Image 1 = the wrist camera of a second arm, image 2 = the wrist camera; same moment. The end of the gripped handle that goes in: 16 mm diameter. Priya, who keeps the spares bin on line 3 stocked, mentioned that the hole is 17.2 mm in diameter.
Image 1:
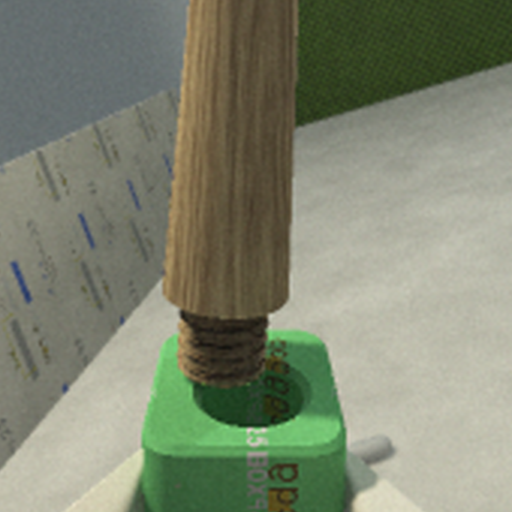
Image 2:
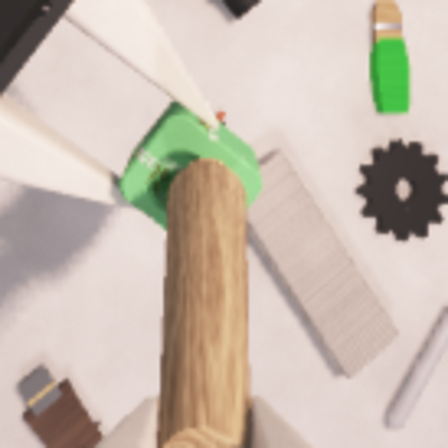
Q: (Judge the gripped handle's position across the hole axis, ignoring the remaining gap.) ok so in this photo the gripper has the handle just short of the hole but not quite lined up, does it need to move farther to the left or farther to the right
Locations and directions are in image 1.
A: farther to the right
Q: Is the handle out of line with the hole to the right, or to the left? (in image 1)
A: left
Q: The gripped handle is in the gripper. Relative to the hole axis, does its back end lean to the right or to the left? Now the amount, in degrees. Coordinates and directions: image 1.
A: right, 4°
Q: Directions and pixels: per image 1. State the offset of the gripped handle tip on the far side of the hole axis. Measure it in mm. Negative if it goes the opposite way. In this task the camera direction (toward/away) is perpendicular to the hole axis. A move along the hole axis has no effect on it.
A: 6.2
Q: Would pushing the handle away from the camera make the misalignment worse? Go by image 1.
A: Yes
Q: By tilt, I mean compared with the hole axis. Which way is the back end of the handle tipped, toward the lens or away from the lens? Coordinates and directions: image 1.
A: Away from the lens
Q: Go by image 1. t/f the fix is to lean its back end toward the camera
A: true
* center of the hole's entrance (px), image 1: x=252, y=389
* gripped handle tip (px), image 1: x=221, y=365
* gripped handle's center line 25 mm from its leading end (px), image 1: x=229, y=227
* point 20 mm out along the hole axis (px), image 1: x=252, y=276
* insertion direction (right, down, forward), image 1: [0.00, 0.98, 0.19]
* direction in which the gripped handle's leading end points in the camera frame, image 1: [-0.06, 0.99, 0.14]
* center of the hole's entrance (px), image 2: x=179, y=182
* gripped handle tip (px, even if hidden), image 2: x=207, y=182
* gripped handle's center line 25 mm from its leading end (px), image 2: x=206, y=216
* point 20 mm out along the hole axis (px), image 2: x=177, y=204
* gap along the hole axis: 0.7 mm
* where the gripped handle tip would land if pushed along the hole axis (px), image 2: x=207, y=181
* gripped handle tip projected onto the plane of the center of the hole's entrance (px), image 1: x=221, y=369
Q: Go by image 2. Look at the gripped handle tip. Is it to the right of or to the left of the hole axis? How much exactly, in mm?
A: right, 8.1 mm
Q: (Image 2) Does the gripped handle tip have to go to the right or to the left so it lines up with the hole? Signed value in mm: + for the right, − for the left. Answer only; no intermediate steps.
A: -8.1
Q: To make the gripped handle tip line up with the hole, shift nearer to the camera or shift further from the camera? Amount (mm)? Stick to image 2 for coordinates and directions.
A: further, 0.9 mm
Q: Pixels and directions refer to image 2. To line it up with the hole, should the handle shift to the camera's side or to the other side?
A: the other side
